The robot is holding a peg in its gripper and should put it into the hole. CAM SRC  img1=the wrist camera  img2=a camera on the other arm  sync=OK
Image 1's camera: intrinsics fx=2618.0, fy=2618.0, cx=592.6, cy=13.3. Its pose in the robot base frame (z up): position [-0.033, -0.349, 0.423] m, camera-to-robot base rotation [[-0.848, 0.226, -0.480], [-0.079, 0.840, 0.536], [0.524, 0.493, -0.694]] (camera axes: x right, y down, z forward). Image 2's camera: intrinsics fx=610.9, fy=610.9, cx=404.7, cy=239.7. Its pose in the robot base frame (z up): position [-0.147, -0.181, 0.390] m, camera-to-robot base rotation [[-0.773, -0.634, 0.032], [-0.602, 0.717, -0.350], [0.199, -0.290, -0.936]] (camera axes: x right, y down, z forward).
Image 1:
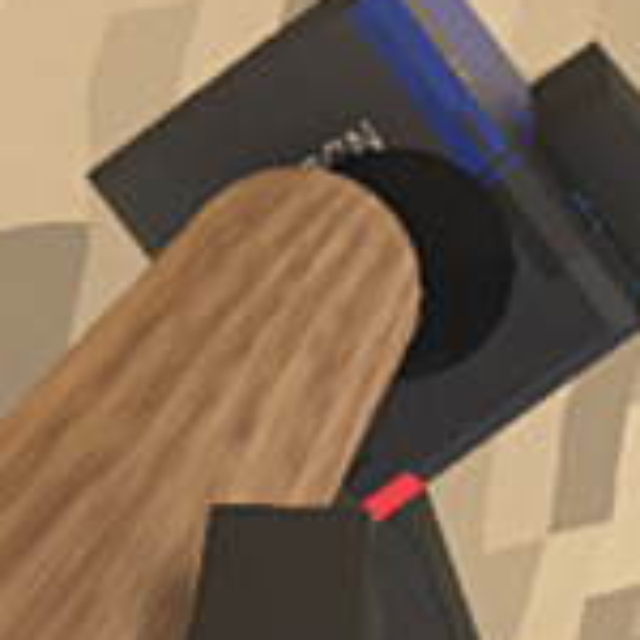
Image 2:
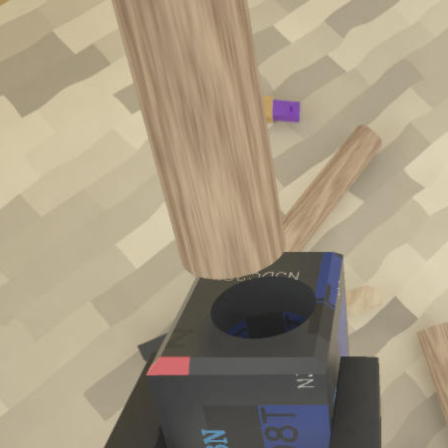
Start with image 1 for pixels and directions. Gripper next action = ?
Shift the peg 7 mm to the right. Then push it straight in.
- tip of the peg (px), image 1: (298, 287)
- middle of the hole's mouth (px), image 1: (396, 264)
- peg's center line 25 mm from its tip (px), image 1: (245, 363)
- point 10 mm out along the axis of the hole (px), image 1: (383, 287)
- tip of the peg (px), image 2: (234, 250)
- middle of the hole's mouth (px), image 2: (264, 305)
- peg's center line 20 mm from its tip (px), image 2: (215, 162)
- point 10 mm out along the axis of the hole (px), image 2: (258, 265)
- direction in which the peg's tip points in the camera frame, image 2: [0.03, 0.86, 0.52]
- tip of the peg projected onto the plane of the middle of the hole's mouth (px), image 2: (241, 292)
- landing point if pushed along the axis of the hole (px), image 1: (315, 261)
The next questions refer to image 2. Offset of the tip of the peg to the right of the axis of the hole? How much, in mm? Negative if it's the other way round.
-4
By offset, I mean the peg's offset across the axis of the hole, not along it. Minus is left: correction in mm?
4 mm
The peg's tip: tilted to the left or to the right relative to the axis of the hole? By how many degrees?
2.0° right
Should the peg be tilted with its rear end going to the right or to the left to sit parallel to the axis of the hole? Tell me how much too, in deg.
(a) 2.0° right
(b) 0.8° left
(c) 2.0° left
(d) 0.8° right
a
